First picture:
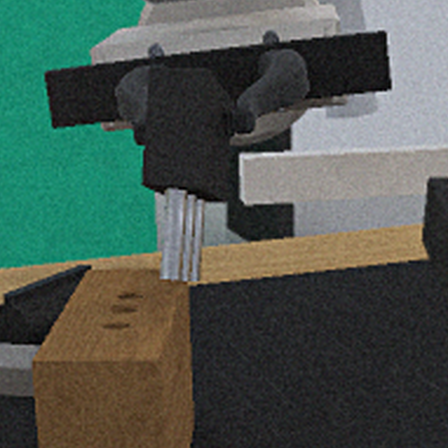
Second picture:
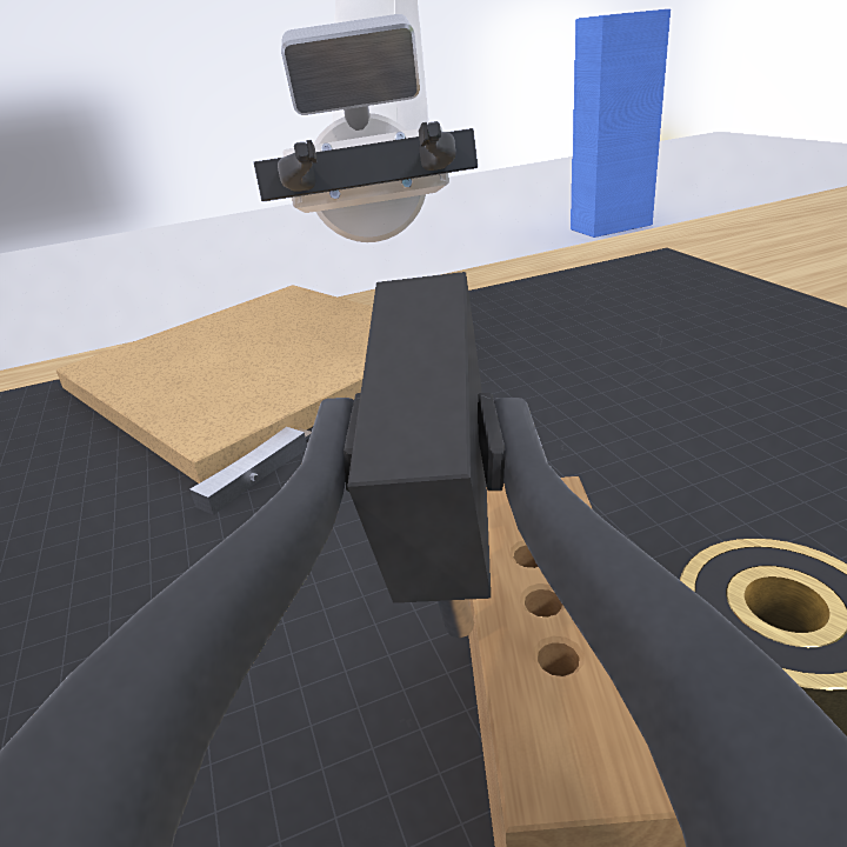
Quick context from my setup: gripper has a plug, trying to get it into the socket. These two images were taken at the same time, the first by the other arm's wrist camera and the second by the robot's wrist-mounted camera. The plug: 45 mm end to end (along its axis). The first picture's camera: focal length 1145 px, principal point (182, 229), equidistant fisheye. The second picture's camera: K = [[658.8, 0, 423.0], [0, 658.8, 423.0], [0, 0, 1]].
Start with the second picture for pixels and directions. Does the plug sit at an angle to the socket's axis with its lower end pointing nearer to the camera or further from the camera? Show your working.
If it were straight, the plug would be seen about 48° from end-on
It's seen about 32° from end-on
Its tail end leans 48 - 32 = 16° nearer to the camera, so its lower end points further from the camera
So: further
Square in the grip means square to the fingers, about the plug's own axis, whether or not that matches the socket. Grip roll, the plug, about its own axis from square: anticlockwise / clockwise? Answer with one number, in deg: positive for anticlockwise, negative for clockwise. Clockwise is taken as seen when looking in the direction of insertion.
-2
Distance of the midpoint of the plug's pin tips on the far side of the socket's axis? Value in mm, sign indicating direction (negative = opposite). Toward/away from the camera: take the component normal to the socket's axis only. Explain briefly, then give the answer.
The second picture: lower end at (459, 558), socket at (543, 599)
The first picture: lower end at (180, 280), socket at (124, 308)
Let g be the gap along the axis, d the offset away from the second picture's camera, and s the offset to the right in the second picture
s ≈ -14.1 mm
In the second picture it looks 6.1 mm out along the axis: 0.7 g + 0.71 d + 0.06 s = 6.1
In the first picture it looks 5.7 mm out along the axis: 0.96 g - 0.27 d + 0.07 s = 5.7
Solving: g = 7.6 mm, d = 2.3 mm
So: 2.3
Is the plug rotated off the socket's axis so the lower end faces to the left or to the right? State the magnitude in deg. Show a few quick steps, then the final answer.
Lower end at (459, 558)
30 mm back along its center line: (433, 443)
If it were straight, that would be at (446, 405)
The difference has a component of 11.2 px to the left
At about 6.92 px/mm, that's 11.2 / 6.92 = 1.6 mm
Its tail end leans asin(1.6 / 30) = 3° that way, so its lower end points to the right
So: 3° right
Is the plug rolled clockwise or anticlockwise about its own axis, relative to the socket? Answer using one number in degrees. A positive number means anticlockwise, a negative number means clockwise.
-6
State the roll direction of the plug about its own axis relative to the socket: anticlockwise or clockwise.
clockwise
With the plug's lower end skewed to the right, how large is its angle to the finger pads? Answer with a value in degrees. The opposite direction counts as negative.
9
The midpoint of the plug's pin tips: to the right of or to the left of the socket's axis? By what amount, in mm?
14.1 mm left
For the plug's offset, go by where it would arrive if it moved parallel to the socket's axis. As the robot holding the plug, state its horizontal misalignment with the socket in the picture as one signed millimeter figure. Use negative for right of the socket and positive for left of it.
+14.1 mm
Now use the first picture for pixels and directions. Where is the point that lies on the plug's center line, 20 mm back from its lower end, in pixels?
(186, 192)
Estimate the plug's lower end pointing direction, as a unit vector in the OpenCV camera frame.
[-0.07, 1.00, -0.05]
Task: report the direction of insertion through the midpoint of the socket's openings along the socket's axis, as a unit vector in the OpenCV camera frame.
[0.04, 0.98, 0.22]
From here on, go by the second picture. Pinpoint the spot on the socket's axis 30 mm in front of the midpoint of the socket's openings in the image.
(544, 453)
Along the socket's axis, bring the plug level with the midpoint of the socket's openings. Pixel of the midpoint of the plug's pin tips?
(461, 591)
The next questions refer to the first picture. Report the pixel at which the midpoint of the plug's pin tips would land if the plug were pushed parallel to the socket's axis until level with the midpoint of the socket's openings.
(182, 312)
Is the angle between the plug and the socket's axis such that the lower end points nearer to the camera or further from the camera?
nearer
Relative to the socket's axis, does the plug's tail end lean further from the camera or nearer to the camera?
further
